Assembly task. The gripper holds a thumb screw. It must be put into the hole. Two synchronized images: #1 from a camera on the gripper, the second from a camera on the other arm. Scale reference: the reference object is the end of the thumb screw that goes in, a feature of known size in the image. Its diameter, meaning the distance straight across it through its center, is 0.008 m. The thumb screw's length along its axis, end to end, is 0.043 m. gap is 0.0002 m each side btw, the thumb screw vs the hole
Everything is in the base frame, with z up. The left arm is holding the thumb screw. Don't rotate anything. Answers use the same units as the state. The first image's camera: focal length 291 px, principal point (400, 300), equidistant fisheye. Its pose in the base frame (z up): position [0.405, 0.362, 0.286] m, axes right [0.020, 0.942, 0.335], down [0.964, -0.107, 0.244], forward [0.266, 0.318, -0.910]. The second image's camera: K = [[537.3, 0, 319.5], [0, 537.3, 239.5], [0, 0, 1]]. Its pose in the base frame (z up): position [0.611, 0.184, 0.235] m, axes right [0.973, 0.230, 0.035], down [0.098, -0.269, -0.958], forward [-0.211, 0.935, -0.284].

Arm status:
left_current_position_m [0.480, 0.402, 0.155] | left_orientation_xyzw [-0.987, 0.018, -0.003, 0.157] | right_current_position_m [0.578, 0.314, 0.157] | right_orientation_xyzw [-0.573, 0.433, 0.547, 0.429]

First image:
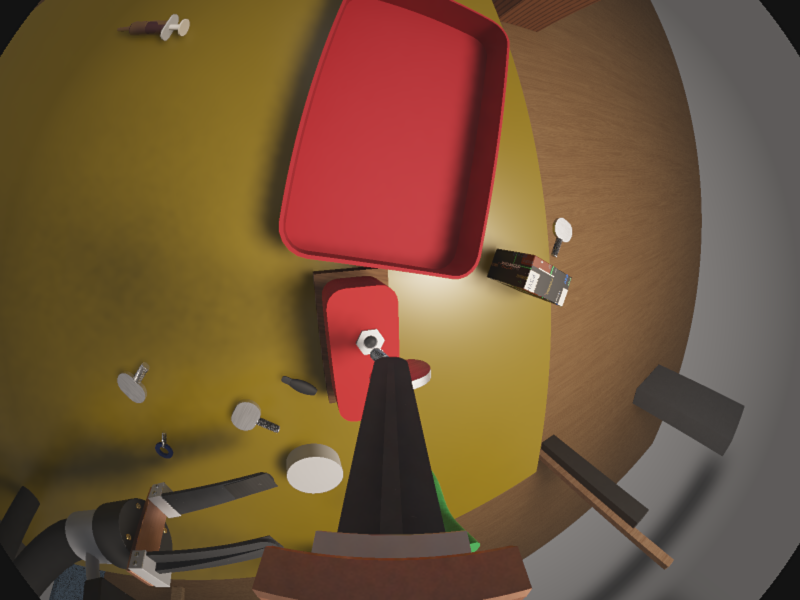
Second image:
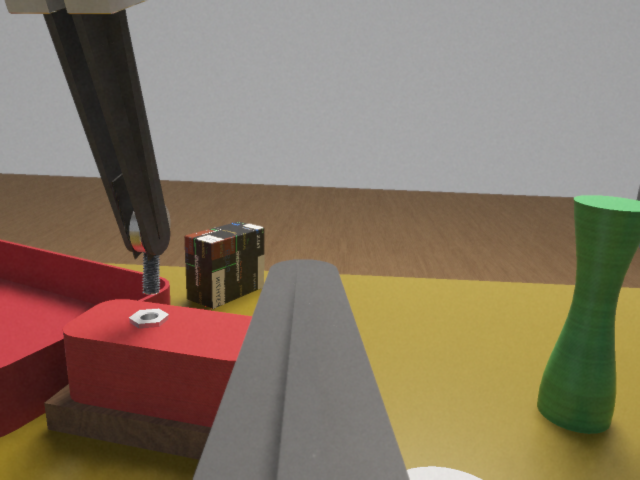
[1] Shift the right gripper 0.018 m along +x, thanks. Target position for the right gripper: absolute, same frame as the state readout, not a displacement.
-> [0.596, 0.314, 0.157]
